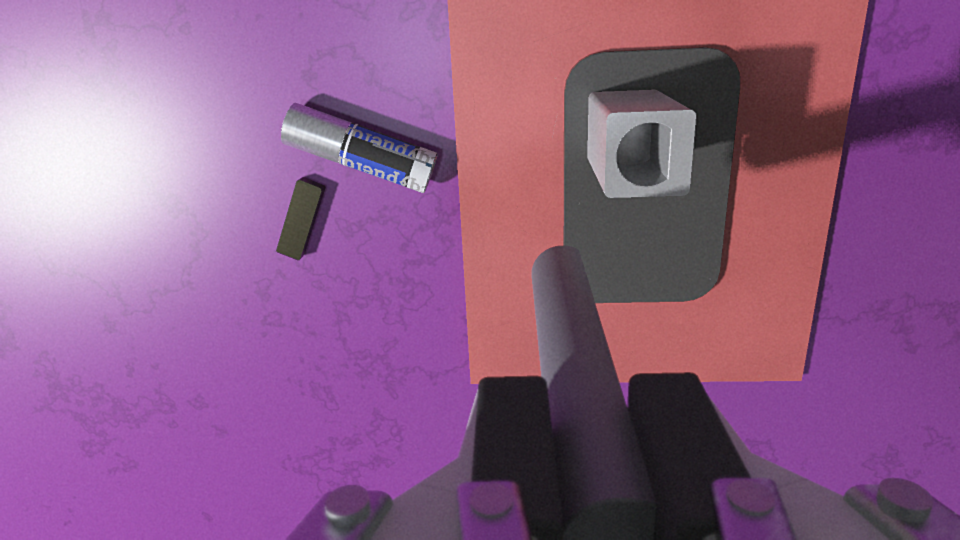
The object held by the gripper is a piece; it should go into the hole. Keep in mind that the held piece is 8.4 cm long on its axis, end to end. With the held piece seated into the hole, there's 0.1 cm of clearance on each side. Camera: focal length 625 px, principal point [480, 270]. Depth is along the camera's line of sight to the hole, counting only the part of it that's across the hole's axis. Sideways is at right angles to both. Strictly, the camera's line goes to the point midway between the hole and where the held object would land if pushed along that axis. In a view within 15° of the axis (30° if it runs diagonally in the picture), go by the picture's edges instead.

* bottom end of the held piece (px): [561, 273]
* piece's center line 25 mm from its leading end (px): [571, 320]
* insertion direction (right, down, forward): [0.05, -0.38, 0.92]
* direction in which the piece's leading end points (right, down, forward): [0.04, -0.38, 0.92]
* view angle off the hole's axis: 17°
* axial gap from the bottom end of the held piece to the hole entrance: 21.8 mm
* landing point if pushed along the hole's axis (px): [556, 242]
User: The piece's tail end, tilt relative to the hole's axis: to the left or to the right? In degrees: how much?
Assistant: right, 1°
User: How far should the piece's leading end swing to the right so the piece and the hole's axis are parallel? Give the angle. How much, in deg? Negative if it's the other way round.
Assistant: 1
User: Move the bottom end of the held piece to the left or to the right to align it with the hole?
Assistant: right
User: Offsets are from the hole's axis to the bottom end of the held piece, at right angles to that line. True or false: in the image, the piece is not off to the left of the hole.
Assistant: False
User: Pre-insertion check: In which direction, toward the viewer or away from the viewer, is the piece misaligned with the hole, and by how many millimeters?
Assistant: Away from the viewer, 11.6 mm
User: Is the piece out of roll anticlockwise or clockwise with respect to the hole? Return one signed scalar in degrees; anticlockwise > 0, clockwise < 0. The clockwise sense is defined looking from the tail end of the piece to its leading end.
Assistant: 0
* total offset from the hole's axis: 33.4 mm
